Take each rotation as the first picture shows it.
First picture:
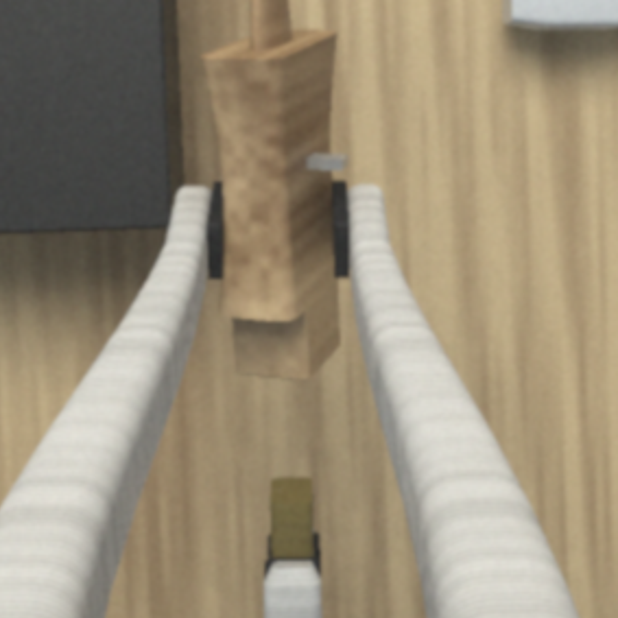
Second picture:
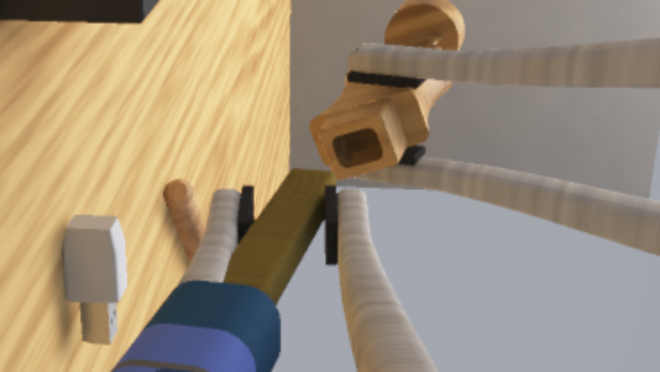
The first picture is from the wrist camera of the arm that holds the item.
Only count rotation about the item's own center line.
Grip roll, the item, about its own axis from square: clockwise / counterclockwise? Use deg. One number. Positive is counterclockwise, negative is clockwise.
-21
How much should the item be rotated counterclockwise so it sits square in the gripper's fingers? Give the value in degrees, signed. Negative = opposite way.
21
